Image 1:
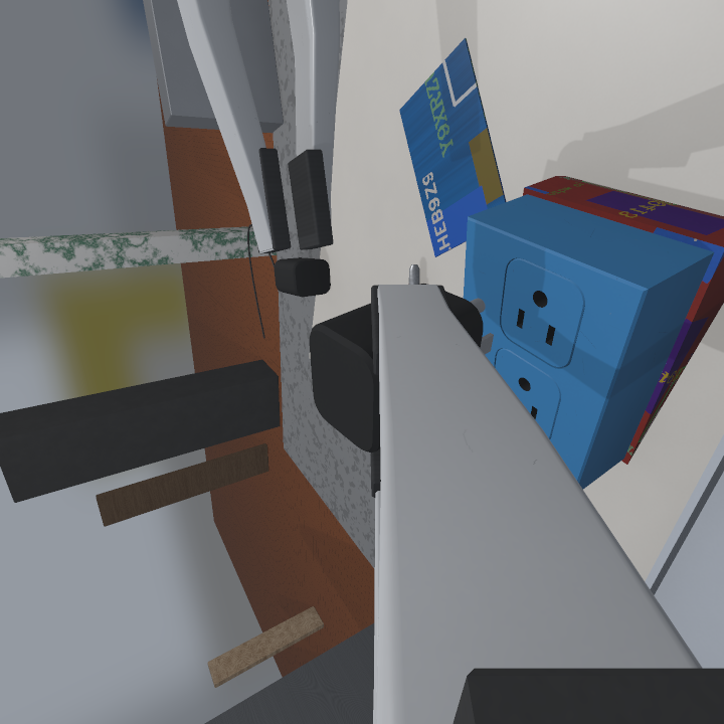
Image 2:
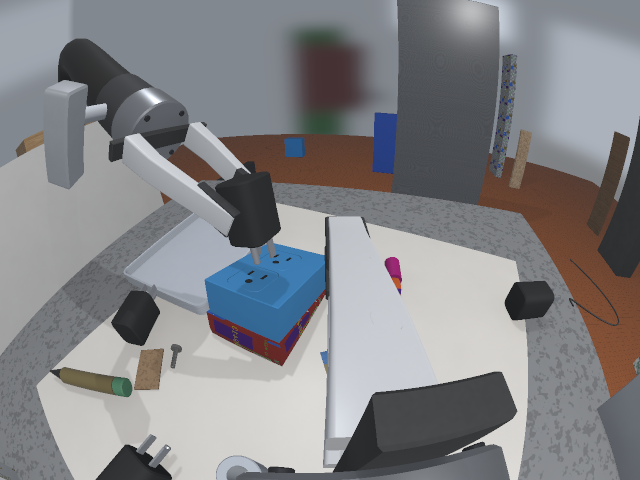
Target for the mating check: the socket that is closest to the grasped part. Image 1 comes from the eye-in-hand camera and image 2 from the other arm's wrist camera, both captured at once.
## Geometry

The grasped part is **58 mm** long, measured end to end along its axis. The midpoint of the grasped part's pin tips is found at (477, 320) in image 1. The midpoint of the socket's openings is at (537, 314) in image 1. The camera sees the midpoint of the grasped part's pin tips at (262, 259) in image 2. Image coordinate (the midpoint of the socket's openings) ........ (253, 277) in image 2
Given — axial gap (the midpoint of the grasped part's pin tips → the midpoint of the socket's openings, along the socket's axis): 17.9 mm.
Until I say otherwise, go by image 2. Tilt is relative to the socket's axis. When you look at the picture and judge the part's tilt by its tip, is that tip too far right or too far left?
The tip is too far right.

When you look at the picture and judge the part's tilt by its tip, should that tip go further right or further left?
The tip should go further left.

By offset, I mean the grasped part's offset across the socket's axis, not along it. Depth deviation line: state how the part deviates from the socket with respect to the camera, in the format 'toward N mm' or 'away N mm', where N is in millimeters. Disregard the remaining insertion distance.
toward 5.9 mm

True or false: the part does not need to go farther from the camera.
False

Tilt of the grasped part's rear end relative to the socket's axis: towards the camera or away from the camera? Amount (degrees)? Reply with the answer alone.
towards, 1°
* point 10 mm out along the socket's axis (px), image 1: (515, 325)
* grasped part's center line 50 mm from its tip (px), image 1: (364, 379)
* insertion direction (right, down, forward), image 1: [0.84, -0.40, 0.36]
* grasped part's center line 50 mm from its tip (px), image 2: (244, 190)
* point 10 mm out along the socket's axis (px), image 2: (252, 265)
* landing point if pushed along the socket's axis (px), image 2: (262, 281)
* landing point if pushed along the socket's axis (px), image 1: (516, 301)
